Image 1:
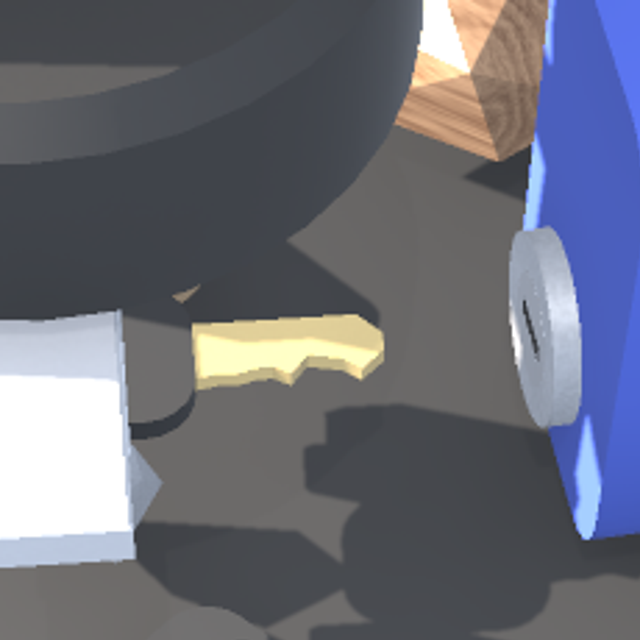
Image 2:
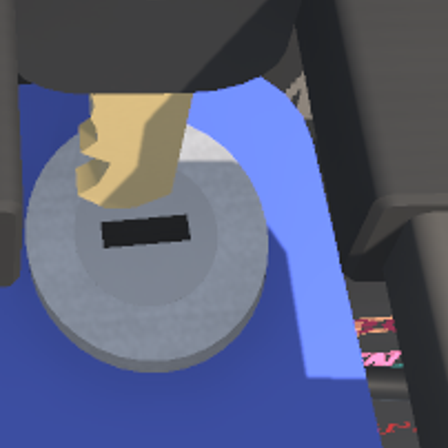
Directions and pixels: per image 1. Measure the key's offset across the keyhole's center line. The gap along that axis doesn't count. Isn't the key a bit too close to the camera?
Yes
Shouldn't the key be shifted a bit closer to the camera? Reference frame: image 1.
No
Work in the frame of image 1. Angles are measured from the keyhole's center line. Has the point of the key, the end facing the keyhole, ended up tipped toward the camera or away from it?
Toward the camera
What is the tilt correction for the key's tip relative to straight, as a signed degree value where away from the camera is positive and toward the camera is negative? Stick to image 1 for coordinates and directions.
+4°
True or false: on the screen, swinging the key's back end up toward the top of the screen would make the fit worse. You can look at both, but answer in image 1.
True
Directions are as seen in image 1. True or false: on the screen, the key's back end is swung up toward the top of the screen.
True
